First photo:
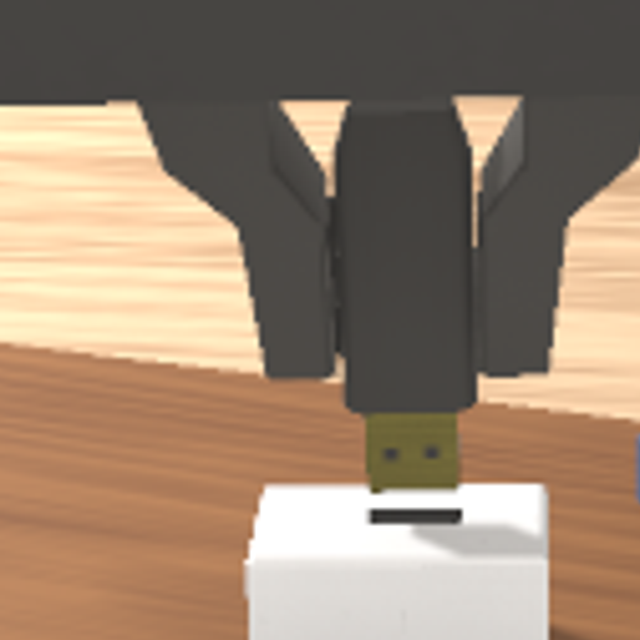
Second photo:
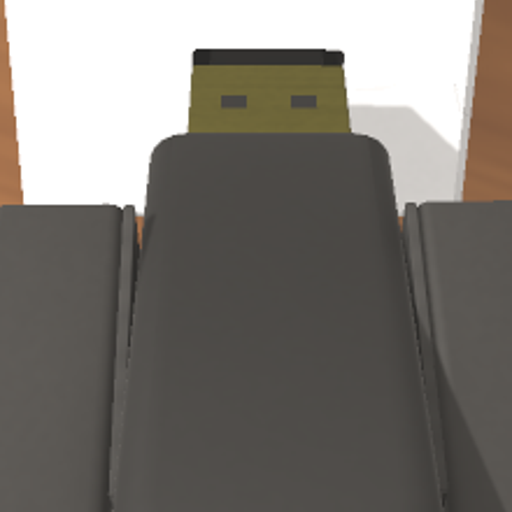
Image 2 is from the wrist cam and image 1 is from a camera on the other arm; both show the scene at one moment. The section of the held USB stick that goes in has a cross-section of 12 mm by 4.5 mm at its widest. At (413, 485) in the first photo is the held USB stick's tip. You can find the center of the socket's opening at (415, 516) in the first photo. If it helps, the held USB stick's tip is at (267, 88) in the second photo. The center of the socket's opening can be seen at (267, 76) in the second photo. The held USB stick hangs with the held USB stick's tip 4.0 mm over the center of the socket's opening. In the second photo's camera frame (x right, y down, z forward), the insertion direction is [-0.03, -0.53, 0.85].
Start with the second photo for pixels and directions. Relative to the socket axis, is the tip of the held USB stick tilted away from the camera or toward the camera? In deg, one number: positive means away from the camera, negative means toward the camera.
-2.9

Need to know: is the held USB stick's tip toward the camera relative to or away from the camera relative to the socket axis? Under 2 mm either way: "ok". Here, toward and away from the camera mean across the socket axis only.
ok

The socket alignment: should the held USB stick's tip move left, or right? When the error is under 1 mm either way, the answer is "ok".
ok

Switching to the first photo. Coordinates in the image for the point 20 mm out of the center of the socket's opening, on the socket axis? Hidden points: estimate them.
(412, 374)

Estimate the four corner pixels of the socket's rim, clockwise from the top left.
(368, 509), (462, 508), (462, 523), (366, 523)

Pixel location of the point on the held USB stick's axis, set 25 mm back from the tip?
(407, 309)

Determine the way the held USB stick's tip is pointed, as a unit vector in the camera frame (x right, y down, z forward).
[0.08, 0.90, 0.43]

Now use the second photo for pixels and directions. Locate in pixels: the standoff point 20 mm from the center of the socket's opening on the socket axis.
(275, 208)

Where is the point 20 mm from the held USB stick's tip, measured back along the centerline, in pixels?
(271, 241)

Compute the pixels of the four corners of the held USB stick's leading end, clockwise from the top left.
(191, 63), (344, 64), (341, 112), (193, 112)

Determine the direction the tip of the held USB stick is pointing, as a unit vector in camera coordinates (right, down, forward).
[-0.02, -0.58, 0.82]

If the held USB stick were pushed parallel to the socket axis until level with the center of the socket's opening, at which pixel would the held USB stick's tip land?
(266, 65)

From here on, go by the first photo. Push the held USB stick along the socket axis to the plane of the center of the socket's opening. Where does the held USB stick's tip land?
(414, 513)

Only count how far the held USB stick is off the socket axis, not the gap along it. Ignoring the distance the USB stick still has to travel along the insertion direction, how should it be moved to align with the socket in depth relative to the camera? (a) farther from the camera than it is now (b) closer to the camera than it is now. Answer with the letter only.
b

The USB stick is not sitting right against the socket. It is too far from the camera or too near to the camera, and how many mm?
Too far from the camera, by 1 mm.
